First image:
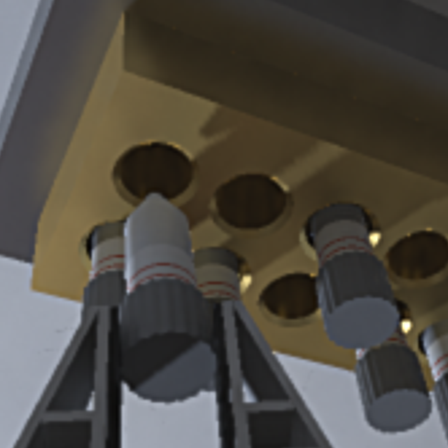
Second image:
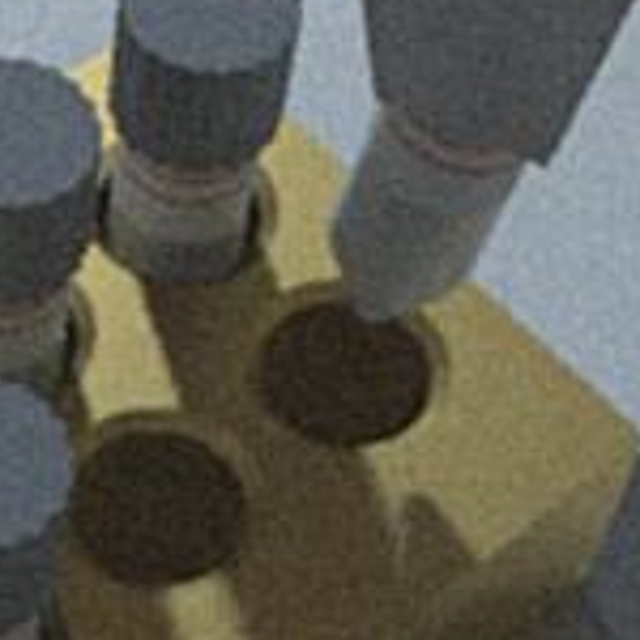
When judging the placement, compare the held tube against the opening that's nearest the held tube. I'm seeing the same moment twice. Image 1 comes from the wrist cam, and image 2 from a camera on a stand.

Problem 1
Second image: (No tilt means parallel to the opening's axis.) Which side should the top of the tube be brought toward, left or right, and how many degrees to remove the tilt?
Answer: Left, 5°

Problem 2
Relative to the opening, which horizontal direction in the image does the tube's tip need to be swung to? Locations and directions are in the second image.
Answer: Right

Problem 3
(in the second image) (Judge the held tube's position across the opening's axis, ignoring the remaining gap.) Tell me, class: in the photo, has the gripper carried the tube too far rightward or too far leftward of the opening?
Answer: It has carried it too far rightward.

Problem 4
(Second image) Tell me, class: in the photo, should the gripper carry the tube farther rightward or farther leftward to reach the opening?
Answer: It should carry it farther leftward.

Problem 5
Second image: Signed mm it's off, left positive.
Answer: -0.8 mm

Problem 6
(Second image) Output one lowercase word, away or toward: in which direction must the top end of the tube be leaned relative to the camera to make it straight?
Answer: away
